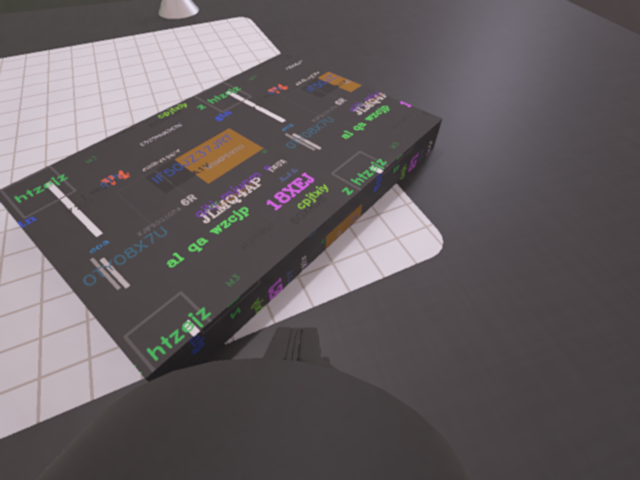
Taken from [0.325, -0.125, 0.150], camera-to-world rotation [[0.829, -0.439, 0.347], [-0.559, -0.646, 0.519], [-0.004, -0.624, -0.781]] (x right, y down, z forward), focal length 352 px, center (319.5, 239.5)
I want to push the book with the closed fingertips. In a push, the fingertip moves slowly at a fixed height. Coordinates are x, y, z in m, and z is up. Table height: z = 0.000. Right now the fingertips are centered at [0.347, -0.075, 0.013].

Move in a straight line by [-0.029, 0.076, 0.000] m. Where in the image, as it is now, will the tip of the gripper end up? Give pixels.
[163, 251]

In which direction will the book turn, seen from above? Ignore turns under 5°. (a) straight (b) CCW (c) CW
c

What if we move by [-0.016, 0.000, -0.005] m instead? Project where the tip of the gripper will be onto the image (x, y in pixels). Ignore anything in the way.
[264, 372]

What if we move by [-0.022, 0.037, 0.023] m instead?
[193, 275]

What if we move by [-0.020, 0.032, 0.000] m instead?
[217, 312]

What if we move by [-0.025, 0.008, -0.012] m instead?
[237, 374]
